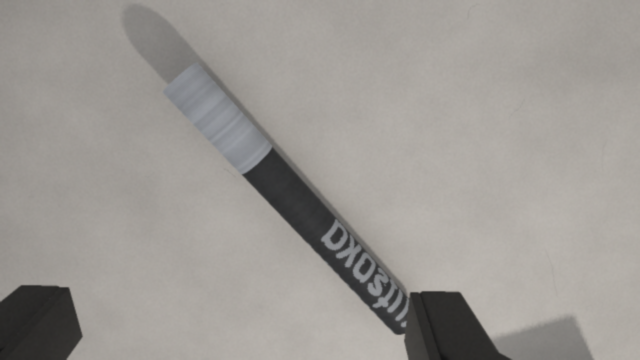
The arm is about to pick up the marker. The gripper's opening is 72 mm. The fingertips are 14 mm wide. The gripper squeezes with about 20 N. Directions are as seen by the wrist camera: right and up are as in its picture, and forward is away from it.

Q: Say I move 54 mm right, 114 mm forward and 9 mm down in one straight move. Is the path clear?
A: No.

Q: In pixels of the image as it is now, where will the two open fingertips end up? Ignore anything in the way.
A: (322, 255) and (468, 258)

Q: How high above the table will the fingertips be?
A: -16 mm

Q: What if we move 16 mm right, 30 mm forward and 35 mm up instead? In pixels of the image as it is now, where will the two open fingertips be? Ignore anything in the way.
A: (192, 159) and (440, 162)

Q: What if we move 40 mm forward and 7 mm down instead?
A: (151, 293) and (379, 297)

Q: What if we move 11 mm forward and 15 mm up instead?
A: (103, 236) and (397, 241)

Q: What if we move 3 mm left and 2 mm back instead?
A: (55, 314) and (392, 319)

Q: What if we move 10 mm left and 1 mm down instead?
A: (30, 315) and (359, 320)
